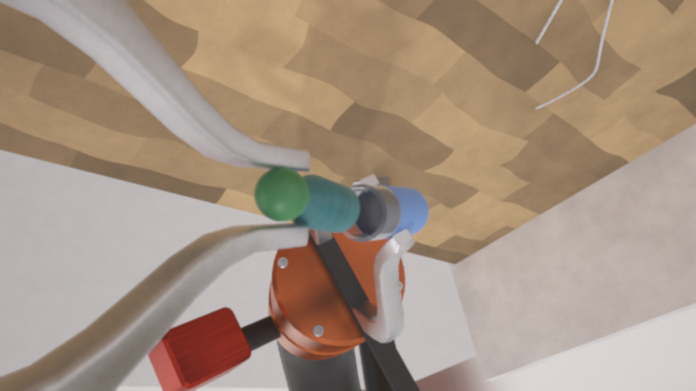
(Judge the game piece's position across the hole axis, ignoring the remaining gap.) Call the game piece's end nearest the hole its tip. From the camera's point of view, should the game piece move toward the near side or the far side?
Toward the near side.

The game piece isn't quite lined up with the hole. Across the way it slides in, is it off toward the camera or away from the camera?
away

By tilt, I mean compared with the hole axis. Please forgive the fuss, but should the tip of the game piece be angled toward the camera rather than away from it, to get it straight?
Yes

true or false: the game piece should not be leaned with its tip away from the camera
true

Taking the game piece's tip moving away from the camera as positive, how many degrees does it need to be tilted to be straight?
-5°

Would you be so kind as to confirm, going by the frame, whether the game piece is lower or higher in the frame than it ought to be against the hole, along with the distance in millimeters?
Higher, 1 mm

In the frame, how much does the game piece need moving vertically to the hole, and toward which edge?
1 mm, toward the bottom edge

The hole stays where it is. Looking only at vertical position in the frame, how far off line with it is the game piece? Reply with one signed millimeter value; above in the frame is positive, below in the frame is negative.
+1 mm

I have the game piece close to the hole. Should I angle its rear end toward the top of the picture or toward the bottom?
Bottom

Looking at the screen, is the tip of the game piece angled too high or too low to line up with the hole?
Too low
